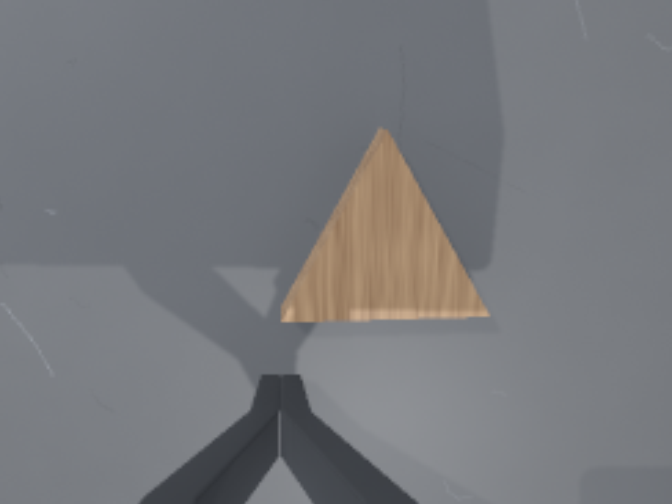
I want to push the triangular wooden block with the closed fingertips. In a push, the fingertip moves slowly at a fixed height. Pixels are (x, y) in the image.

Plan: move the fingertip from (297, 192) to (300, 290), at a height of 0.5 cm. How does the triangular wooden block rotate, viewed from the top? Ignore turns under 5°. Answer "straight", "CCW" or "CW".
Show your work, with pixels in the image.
In the image, it goes mostly down.
The center of mass is at (382, 253).
The push's line passes left of the center of mass.
Pushing down, left of the center of mass, turns it counterclockwise.
Answer: CCW
